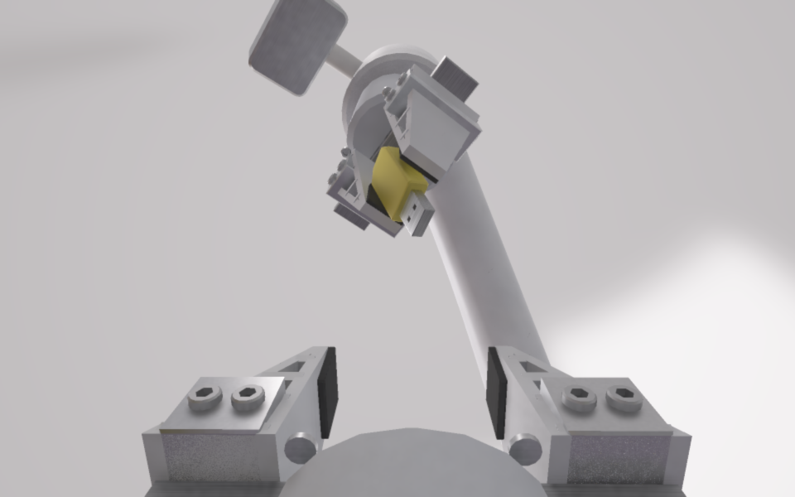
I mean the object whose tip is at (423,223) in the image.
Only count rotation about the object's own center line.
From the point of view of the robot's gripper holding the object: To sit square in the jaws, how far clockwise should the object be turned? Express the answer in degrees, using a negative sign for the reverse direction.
-17
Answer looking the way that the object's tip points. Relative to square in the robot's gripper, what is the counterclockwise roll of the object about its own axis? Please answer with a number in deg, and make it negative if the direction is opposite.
-17
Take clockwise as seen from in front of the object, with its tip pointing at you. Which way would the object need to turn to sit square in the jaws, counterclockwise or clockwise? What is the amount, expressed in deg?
17° clockwise
